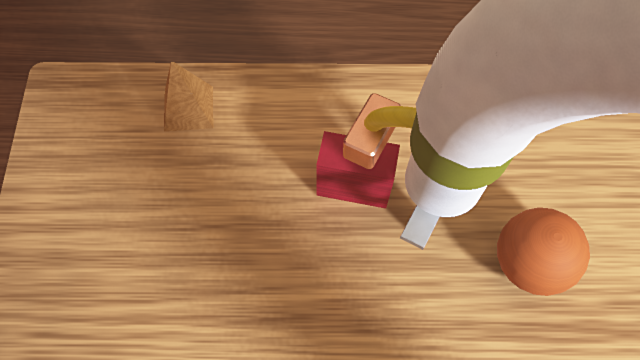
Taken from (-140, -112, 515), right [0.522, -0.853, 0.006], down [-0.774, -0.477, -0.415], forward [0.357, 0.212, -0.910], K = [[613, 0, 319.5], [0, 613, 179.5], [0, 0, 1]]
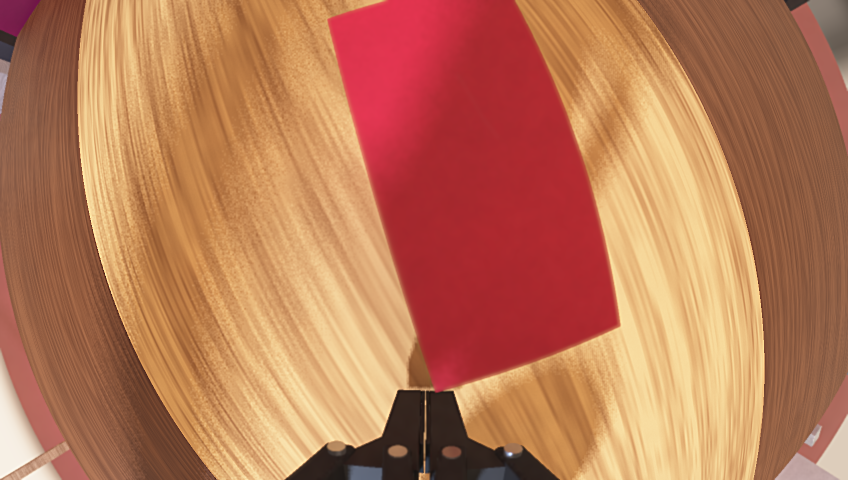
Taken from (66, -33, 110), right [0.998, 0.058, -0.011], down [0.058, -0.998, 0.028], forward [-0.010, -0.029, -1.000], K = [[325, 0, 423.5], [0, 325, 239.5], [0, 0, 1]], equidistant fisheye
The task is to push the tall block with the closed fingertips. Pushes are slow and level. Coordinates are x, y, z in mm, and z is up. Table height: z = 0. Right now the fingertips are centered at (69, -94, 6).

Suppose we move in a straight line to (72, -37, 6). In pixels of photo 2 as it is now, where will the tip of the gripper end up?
(443, 245)

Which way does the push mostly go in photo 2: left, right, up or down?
up

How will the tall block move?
It slides along with almost no turn.
